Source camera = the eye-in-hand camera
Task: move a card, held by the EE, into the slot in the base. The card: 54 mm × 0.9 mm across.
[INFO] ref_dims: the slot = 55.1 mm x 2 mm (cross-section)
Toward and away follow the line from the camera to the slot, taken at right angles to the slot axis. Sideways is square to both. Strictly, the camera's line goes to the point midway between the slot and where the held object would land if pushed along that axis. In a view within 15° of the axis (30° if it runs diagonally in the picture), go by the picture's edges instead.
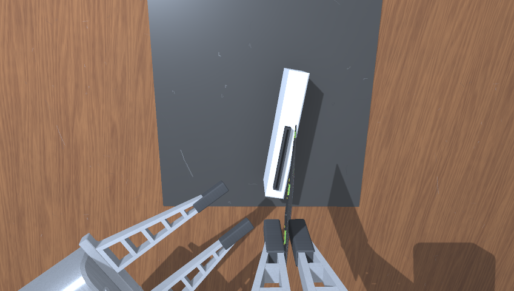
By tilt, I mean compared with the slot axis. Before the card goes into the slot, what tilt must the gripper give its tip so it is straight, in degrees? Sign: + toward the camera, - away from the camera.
-9°
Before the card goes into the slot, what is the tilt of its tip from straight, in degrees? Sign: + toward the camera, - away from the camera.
+9°
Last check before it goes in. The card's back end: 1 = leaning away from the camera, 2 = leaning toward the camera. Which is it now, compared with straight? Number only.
1
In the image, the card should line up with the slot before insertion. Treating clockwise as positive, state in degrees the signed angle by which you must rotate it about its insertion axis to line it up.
+10°
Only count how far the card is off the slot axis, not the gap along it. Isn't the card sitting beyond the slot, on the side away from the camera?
No
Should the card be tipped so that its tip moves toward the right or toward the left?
Its tip should move toward the left.
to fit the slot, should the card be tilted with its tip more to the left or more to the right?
left
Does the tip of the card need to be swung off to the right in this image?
No.
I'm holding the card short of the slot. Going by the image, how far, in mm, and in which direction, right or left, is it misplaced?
9.0 mm, right
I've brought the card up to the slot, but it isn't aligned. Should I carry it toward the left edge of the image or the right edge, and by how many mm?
The left edge, 9.0 mm
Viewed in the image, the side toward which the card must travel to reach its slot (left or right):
Left
